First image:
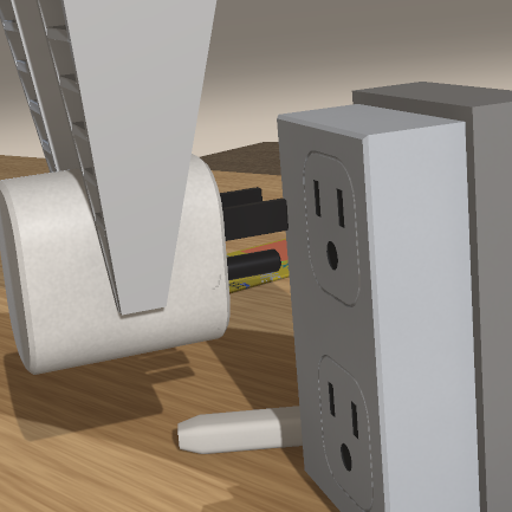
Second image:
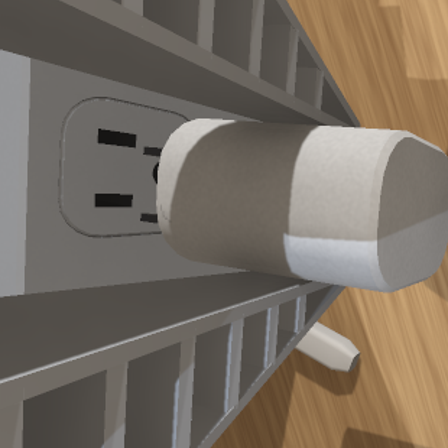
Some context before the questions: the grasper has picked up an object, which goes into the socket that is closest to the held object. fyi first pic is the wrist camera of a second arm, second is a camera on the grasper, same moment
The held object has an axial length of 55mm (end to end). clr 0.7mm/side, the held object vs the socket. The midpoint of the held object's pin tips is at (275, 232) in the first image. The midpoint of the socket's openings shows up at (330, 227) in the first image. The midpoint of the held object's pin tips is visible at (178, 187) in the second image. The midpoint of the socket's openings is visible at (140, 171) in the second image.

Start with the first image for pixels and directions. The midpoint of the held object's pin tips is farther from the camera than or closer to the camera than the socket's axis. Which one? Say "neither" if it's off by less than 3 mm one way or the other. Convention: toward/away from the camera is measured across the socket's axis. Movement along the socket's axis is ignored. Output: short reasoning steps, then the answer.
The first image: tip at (275, 232), socket at (330, 227)
The second image: tip at (178, 187), socket at (140, 171)
Let g be the gap along the axis, d the offset away from the first image's camera, and s the offset downward in the first image
s ≈ -0.8 mm
In the first image it looks 10.9 mm out along the axis: 0.94 g + 0.35 d = 10.9
In the second image it looks 1.6 mm across the axis (down is positive): 0.94 d - 0.35 s = 1.6
Solving: g = 11.1 mm, d = 1.4 mm
Final answer: neither
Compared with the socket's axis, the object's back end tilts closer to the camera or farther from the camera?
Closer
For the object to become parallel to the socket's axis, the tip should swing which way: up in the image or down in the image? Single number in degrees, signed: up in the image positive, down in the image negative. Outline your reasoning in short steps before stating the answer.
Tip at (275, 232)
50 mm back along its center line: (35, 274)
If it were straight, that would be at (32, 269)
The difference has a component of 4.8 px down in the image
At about 5.16 px/mm, that's 4.8 / 5.16 = 0.9 mm
Its back end leans asin(0.9 / 50) = 1° that way, so its tip points up in the image
Final answer: -1
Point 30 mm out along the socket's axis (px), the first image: (188, 249)
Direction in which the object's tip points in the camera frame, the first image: [0.96, -0.17, 0.24]
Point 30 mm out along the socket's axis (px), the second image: (256, 195)
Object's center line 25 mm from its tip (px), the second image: (280, 198)
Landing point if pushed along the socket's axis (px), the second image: (137, 178)
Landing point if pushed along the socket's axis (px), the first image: (327, 224)
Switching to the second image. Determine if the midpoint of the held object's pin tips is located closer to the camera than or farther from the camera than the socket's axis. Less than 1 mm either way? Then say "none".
none
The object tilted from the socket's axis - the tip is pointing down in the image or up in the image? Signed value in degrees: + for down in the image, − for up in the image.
4
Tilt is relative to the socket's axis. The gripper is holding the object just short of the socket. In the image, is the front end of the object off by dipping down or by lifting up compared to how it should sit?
down
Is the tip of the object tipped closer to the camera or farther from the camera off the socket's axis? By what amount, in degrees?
1° farther
